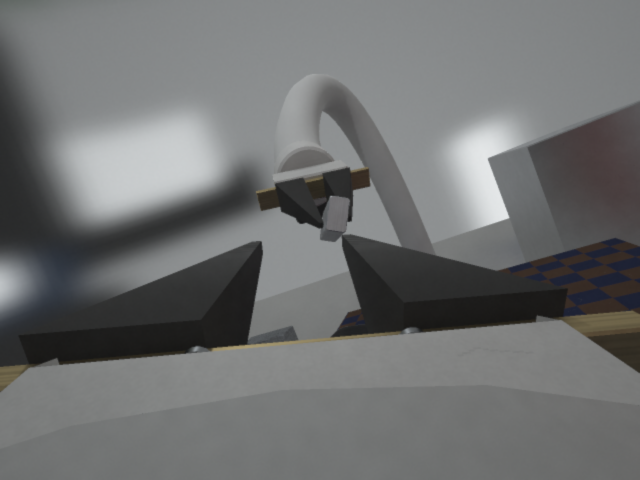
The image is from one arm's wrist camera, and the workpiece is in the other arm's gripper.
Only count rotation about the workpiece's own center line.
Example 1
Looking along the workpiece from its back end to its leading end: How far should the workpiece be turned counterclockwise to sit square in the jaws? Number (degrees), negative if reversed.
-22
